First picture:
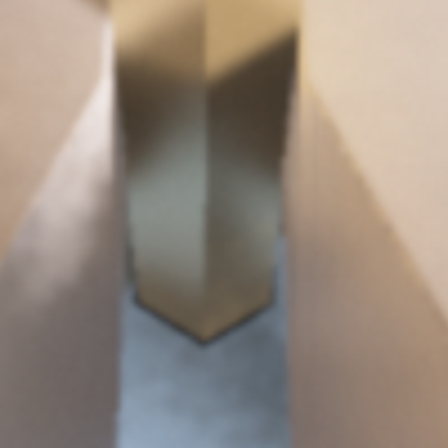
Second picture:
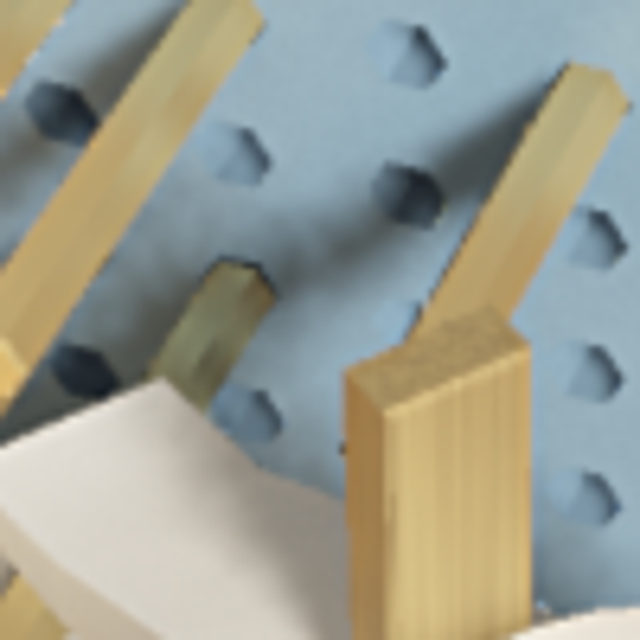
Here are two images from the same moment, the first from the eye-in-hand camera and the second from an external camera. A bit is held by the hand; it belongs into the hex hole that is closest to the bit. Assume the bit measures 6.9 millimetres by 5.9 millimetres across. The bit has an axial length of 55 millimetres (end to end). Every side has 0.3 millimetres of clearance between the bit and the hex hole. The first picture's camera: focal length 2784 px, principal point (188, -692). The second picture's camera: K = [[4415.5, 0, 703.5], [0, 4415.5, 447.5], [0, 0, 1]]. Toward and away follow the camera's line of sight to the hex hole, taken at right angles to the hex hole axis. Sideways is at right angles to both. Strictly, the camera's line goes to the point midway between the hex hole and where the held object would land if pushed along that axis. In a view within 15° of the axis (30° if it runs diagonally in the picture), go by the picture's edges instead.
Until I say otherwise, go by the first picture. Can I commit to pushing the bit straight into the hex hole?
Yes. It's lined up and straight, so guide it straight in.
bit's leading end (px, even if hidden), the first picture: (204, 263)
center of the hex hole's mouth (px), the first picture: (204, 262)
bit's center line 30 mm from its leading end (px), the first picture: (205, 86)
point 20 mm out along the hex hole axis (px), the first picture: (204, 153)
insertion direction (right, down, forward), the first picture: [0.00, 0.51, 0.86]
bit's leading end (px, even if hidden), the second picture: (240, 288)
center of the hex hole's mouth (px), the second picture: (240, 287)
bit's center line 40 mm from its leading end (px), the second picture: (48, 593)
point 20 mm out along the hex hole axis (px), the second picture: (148, 433)
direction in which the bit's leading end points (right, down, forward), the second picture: [0.31, -0.64, 0.70]
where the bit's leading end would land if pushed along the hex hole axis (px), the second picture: (241, 287)
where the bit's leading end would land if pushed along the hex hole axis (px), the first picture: (204, 263)
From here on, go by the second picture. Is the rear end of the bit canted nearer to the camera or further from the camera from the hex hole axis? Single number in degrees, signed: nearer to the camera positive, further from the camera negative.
0
